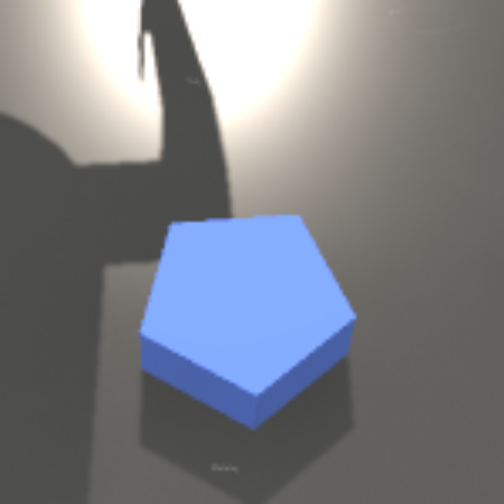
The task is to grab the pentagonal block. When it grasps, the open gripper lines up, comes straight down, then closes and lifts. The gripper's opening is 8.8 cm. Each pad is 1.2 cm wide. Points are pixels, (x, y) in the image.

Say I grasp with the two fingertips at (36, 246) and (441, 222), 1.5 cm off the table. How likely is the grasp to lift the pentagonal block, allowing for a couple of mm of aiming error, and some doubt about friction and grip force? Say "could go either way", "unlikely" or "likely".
could go either way
